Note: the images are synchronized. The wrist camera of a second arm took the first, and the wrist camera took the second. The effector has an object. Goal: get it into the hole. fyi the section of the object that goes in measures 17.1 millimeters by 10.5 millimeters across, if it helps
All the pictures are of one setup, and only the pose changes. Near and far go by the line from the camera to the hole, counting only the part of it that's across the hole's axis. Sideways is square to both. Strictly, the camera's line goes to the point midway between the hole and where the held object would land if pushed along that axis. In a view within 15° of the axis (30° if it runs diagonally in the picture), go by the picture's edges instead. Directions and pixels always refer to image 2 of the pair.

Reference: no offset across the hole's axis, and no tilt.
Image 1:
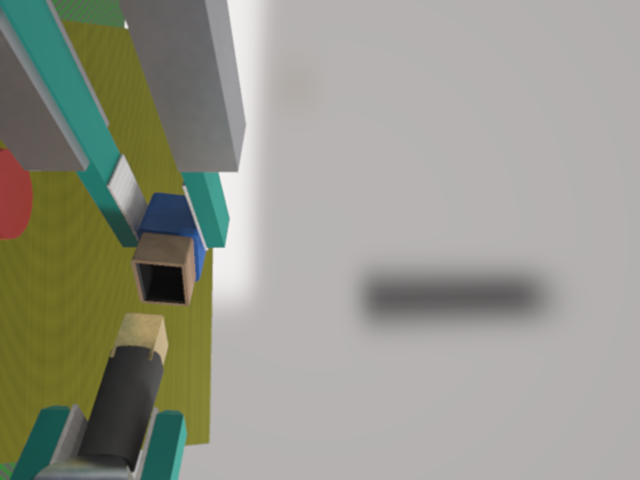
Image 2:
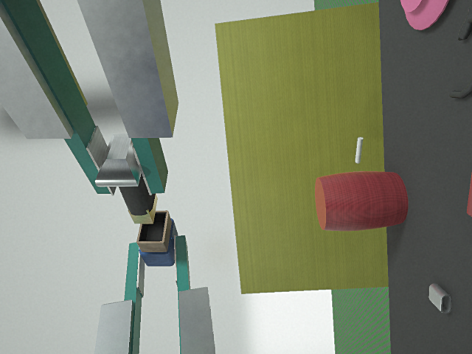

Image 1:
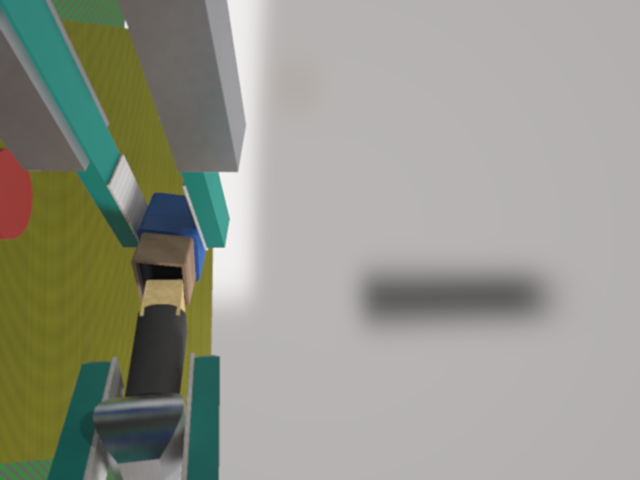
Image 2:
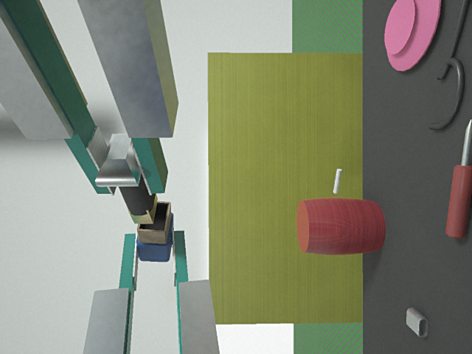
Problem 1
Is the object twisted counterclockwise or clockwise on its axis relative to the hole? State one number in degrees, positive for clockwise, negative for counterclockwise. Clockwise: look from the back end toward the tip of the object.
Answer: 0
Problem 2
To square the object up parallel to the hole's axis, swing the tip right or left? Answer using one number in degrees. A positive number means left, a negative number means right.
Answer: 9
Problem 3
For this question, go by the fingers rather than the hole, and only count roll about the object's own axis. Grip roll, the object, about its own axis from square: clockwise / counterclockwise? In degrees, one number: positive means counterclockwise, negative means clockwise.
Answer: 0
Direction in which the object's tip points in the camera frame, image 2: [0.00, 0.63, 0.77]
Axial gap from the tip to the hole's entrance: 7 mm

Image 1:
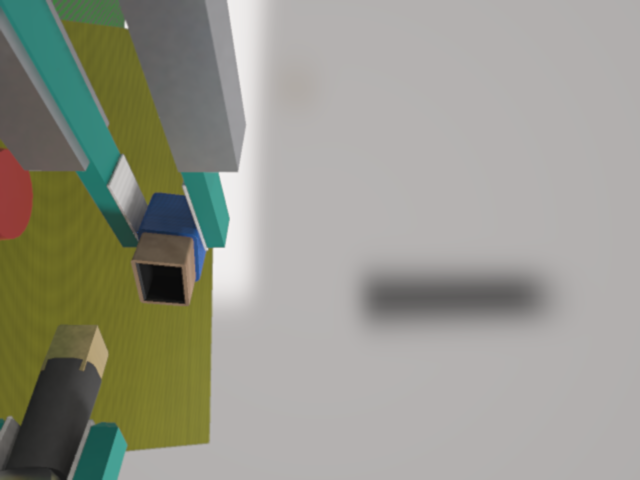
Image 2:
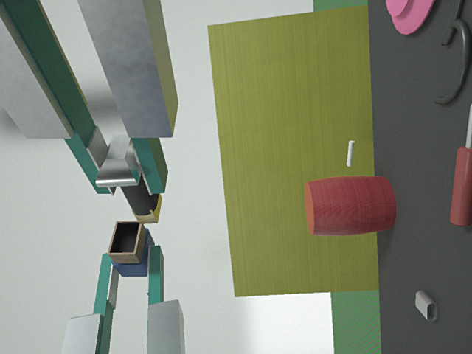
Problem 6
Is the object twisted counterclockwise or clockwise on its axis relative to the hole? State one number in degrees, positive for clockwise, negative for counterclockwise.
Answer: 0
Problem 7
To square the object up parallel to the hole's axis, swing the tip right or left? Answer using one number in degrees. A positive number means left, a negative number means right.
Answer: 3
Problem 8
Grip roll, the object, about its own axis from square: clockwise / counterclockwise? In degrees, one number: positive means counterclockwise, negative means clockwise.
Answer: 0
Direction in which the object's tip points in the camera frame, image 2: [0.06, 0.63, 0.77]
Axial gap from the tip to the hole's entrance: 18 mm

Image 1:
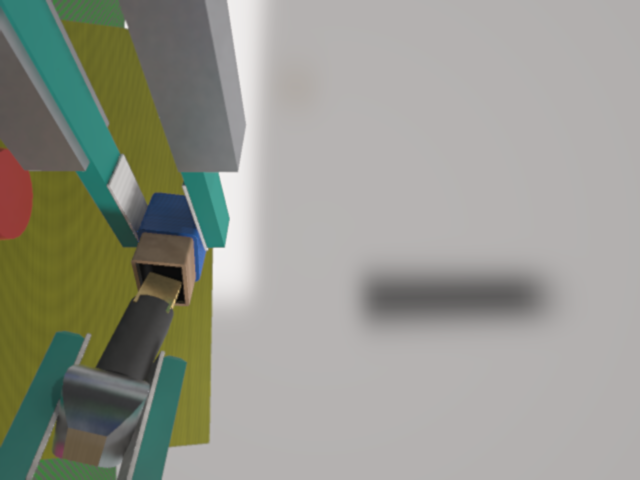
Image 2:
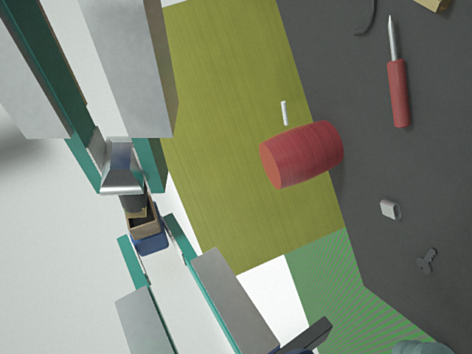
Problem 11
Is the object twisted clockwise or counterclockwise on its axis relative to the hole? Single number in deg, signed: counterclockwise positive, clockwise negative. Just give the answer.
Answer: -15
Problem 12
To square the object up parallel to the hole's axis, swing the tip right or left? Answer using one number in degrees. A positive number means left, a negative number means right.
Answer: -2
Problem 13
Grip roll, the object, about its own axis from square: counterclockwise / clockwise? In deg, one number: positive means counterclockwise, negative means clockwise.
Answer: 6
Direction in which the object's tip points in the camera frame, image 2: [-0.14, 0.49, 0.86]
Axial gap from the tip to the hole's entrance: 2 mm

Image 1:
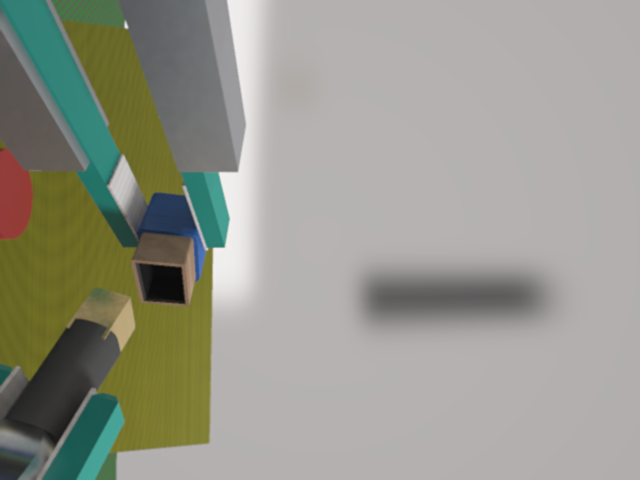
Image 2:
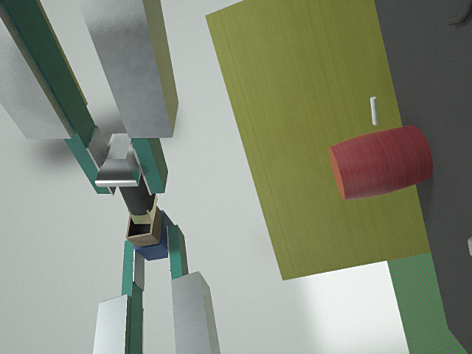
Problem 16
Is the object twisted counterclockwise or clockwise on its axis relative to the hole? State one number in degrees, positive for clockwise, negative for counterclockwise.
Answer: 4
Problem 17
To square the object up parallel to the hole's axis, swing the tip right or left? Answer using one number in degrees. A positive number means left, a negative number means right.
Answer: -10
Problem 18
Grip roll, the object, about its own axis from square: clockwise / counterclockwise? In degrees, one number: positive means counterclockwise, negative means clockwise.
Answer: 0
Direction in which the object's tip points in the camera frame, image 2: [0.00, 0.63, 0.77]
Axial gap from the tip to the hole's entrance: 12 mm
